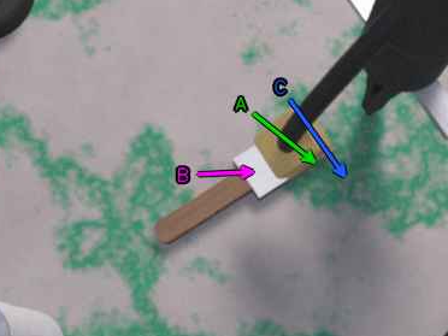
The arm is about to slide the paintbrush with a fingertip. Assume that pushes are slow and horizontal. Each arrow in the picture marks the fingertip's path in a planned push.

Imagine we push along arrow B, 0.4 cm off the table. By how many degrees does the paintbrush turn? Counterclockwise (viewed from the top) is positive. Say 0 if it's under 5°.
0
